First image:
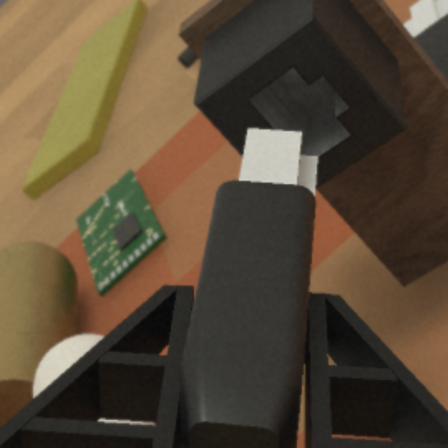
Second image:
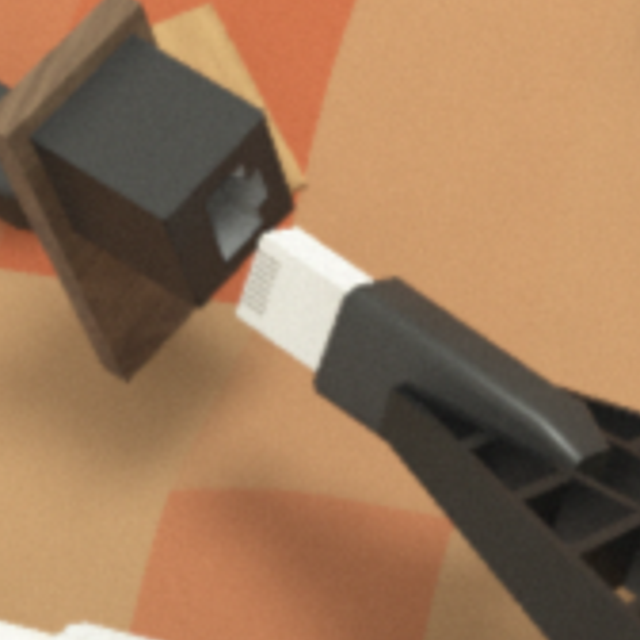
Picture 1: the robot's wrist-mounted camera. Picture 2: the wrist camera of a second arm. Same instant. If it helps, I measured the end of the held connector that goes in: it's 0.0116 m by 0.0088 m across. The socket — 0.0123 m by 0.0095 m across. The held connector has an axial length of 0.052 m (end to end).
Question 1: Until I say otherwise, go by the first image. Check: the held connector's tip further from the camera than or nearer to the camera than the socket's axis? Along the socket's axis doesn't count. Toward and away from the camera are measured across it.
Further
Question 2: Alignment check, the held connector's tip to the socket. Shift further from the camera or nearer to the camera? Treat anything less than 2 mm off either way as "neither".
Nearer
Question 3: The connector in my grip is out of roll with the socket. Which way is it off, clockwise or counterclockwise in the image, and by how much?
Clockwise, by 41°.
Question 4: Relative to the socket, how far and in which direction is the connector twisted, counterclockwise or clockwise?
It's twisted 41° clockwise.
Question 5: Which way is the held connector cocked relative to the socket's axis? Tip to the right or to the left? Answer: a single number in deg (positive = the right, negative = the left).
2
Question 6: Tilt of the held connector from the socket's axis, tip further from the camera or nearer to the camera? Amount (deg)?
2 degrees nearer
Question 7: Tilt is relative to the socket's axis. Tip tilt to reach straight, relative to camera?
2° away from the camera.
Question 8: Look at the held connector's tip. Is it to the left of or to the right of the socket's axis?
Left
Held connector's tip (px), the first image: [272, 169]
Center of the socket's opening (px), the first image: [299, 117]
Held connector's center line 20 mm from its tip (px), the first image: [259, 262]
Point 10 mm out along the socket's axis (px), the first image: [299, 154]
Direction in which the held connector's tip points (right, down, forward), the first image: [0.15, -0.59, 0.79]
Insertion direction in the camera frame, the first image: [0.12, -0.56, 0.82]
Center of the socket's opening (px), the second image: [233, 213]
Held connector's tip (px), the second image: [265, 270]
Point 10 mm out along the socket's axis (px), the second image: [294, 250]
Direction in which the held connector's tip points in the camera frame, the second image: [-0.80, -0.55, 0.25]
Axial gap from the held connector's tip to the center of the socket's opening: 8.8 mm
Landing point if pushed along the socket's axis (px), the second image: [211, 237]
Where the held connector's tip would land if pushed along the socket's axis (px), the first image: [274, 136]
